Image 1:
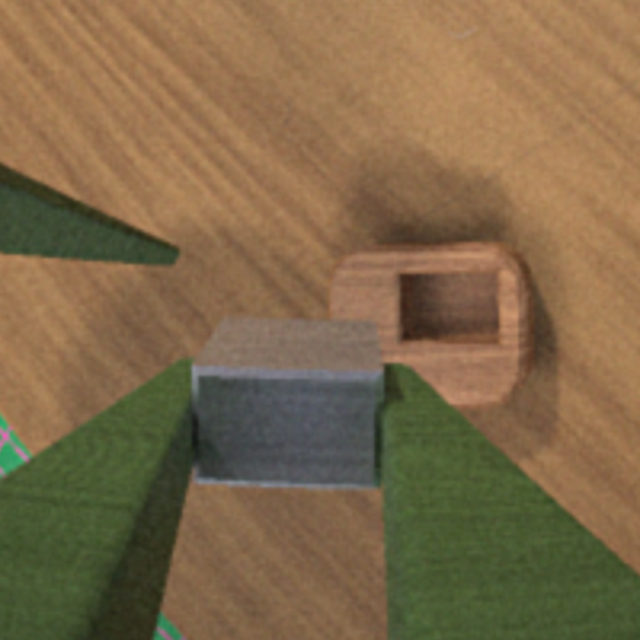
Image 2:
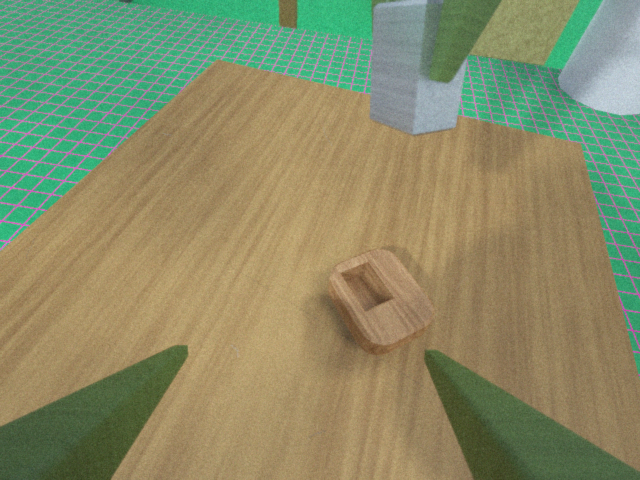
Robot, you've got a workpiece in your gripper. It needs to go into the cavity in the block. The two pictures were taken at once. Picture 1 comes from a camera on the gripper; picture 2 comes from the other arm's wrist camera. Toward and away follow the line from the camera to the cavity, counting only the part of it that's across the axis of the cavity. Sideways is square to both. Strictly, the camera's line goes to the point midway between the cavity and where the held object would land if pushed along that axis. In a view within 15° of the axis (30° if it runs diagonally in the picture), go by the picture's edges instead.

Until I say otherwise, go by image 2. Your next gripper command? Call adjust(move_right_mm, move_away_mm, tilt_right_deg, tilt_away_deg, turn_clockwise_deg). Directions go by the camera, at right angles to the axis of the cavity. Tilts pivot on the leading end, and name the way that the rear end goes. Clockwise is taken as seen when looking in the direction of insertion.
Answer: adjust(1.8, 1.9, 11, -17, -3)
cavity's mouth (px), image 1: [447, 309]
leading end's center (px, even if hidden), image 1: [299, 366]
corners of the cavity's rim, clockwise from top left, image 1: [398, 273], [497, 273], [498, 344], [400, 342]
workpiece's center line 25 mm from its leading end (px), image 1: [288, 422]
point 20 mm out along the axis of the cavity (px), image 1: [424, 321]
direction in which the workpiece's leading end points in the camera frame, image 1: [0.00, 0.01, 1.00]
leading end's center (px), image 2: [409, 125]
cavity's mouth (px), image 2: [367, 284]
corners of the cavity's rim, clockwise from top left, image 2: [340, 271], [368, 260], [394, 296], [365, 310]
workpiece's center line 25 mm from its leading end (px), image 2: [420, 17]
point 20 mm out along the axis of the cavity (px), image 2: [374, 259]
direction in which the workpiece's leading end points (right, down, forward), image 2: [0.03, 0.84, 0.55]
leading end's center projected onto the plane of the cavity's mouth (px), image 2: [362, 286]
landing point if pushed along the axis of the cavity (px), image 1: [447, 297]
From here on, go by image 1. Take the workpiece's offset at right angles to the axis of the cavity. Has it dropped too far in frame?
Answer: No
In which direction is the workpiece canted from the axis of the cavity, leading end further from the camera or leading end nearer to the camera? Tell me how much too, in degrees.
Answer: further, 16°
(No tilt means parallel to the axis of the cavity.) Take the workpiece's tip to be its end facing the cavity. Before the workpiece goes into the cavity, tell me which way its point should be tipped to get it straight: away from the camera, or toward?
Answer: Toward
